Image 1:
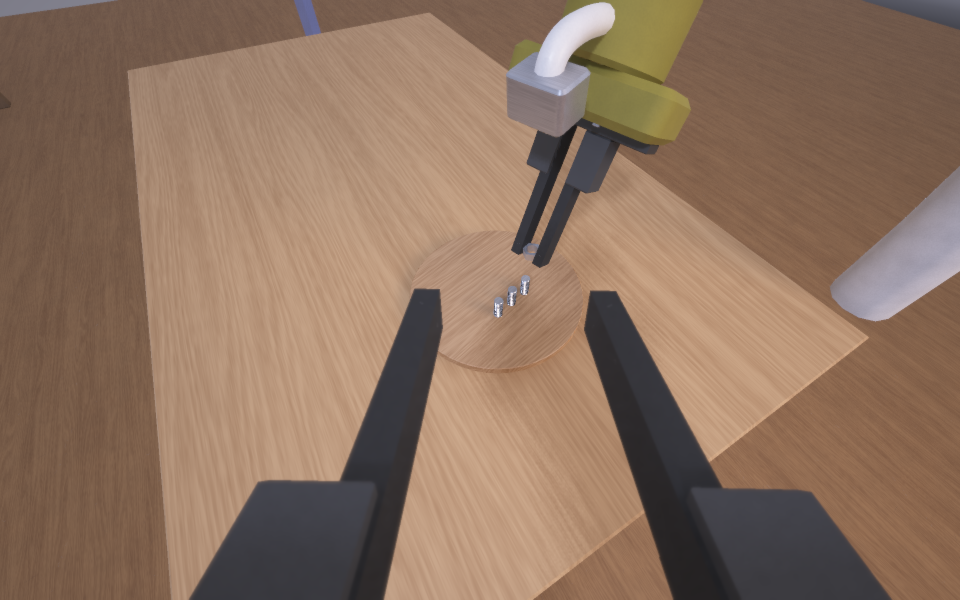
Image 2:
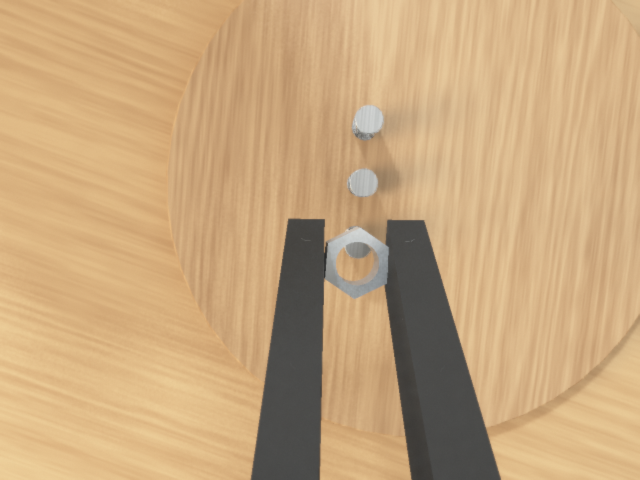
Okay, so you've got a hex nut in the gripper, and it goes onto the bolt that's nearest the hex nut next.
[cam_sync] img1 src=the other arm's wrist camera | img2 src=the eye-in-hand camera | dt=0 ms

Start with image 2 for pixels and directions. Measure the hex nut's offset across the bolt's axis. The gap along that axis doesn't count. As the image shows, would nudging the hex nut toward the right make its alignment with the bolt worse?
No
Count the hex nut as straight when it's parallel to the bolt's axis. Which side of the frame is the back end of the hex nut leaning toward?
Right
